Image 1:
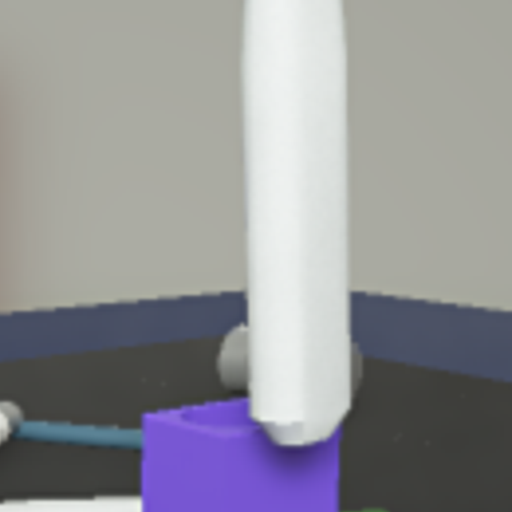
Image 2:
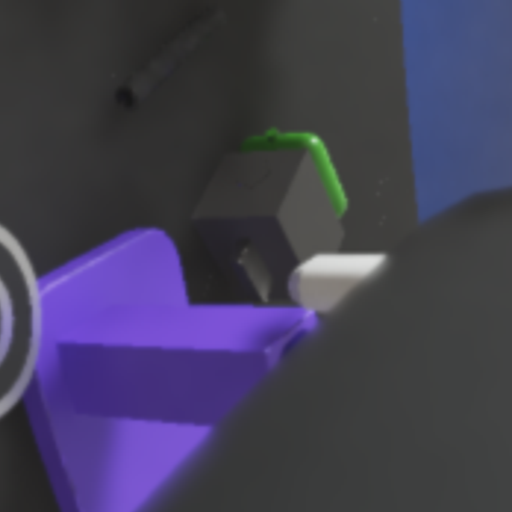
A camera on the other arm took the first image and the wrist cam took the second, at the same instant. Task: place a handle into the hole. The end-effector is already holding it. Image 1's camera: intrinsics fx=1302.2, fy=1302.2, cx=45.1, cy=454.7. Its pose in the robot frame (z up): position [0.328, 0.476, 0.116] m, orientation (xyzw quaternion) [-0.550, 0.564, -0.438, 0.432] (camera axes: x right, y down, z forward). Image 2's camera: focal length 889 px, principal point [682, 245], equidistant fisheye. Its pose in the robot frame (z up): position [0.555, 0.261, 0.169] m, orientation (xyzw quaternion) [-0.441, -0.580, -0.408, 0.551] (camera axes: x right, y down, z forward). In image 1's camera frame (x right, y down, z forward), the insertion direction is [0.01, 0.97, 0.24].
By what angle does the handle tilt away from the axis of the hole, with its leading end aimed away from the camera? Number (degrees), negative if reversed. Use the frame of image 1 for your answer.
1
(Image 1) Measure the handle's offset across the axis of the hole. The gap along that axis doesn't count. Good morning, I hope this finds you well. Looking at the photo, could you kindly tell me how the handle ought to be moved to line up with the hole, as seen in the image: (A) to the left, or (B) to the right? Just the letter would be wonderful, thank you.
A
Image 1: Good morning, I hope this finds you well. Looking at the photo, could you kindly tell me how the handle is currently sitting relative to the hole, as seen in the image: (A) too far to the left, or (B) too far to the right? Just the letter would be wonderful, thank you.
B
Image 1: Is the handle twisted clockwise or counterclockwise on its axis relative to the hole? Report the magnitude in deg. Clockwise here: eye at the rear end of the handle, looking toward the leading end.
1 degree clockwise
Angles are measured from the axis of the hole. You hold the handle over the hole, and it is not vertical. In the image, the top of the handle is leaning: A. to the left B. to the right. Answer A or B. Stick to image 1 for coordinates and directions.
A
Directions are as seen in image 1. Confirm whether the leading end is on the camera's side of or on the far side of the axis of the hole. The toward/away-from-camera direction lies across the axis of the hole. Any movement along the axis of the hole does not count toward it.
Camera's side
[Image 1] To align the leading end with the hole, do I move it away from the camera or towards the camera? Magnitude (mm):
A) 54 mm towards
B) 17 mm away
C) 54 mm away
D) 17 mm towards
B
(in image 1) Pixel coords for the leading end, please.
[301, 437]
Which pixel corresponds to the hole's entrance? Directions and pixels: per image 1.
[241, 414]
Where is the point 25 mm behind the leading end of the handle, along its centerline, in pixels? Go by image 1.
[297, 266]
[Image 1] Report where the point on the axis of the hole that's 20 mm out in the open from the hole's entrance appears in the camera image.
[245, 289]
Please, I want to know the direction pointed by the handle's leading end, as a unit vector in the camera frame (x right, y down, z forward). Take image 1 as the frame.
[0.07, 0.97, 0.25]
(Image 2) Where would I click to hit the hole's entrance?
[299, 368]
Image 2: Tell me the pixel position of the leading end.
[297, 283]
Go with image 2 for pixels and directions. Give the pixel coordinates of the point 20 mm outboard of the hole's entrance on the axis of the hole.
[379, 371]
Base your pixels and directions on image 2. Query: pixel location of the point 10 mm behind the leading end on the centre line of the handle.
[337, 283]
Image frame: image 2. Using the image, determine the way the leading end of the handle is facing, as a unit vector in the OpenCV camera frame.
[-1.00, 0.00, 0.00]
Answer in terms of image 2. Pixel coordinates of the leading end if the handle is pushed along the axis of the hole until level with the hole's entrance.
[295, 283]
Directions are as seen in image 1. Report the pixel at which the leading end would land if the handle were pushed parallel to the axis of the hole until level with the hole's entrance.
[300, 440]
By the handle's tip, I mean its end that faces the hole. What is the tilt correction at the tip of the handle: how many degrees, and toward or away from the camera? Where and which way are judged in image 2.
4° away from the camera
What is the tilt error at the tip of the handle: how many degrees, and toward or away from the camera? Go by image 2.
4° toward the camera
